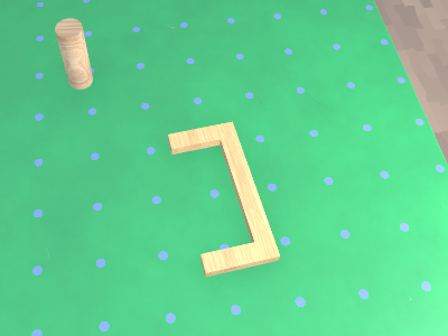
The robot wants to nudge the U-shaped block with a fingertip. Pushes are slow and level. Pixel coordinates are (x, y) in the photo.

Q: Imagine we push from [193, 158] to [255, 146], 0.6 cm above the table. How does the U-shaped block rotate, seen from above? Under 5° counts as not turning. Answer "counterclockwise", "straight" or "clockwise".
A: clockwise
